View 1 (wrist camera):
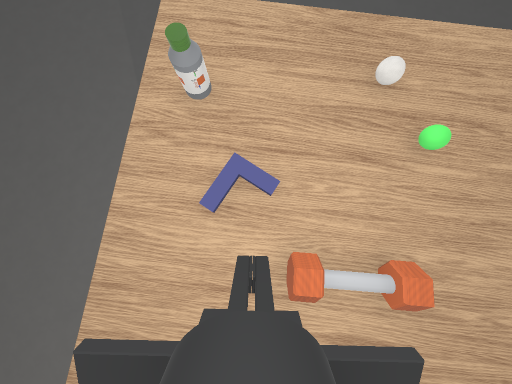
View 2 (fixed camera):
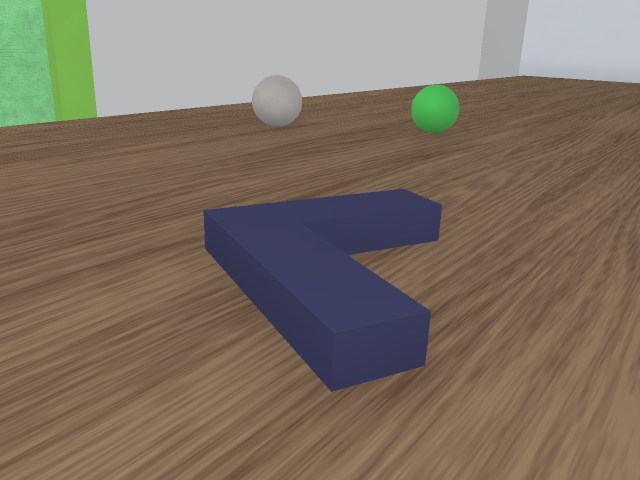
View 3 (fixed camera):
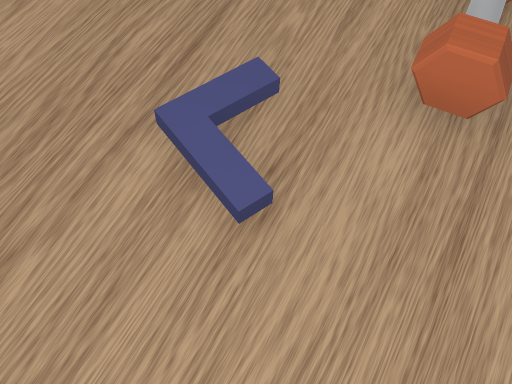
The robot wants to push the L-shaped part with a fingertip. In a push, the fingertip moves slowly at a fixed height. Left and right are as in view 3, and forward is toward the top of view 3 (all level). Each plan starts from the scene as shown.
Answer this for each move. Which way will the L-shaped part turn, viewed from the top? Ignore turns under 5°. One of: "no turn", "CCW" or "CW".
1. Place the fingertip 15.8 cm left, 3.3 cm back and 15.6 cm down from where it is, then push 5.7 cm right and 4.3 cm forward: no turn
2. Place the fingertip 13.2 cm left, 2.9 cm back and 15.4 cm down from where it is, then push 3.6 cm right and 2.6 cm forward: CCW
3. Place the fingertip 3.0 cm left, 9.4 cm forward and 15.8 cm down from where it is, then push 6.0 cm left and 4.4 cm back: CCW
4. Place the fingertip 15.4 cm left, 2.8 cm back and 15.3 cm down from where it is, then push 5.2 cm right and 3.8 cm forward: no turn
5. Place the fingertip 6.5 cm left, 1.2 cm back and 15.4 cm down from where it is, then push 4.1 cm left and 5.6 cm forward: CCW
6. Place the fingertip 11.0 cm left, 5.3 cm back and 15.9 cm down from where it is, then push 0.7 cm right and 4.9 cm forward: CCW
